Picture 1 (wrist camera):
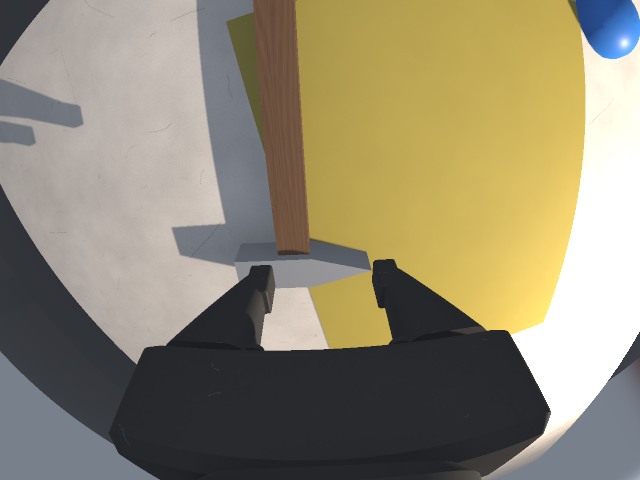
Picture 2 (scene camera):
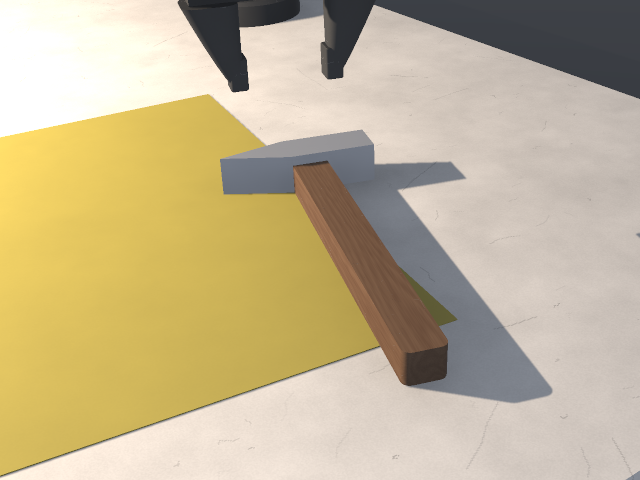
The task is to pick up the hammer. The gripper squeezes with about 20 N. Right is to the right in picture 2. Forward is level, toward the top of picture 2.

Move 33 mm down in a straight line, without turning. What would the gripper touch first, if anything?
Nothing
